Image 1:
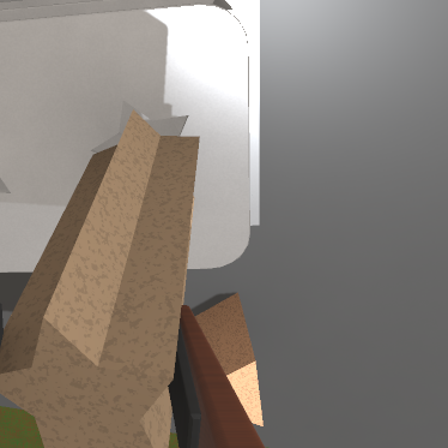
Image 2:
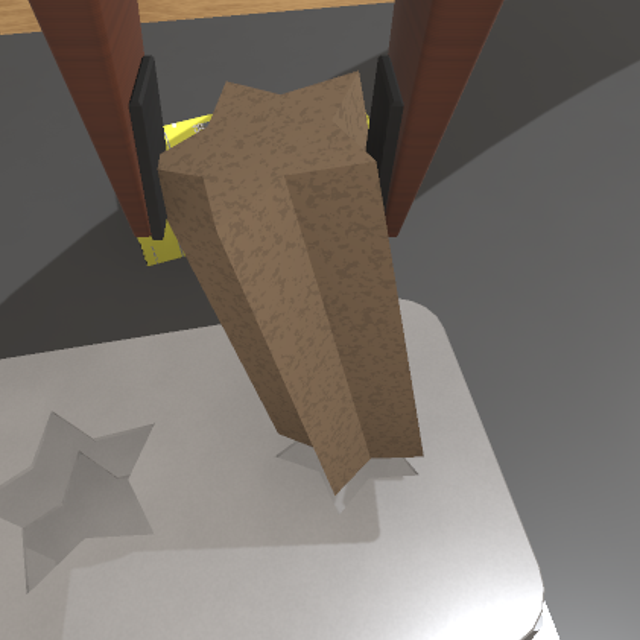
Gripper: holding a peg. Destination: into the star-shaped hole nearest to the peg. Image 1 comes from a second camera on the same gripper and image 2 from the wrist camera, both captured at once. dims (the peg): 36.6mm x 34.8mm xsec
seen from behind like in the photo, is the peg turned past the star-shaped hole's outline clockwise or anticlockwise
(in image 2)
clockwise

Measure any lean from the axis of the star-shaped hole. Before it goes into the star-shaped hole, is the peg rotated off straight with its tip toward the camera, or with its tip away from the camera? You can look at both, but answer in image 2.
It's rotated with its tip away from the camera.

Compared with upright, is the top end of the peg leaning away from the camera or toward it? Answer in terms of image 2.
toward

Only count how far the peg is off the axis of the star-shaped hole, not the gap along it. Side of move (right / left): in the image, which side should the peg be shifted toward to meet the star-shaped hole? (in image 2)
Left

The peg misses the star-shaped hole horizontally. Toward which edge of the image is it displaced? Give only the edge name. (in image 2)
right

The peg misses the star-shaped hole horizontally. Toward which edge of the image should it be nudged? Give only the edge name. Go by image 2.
left

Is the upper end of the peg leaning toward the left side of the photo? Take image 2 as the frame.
Yes

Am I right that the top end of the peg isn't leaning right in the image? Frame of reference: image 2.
Yes

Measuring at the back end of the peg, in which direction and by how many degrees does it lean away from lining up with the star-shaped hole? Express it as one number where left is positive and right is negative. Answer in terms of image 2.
+9°
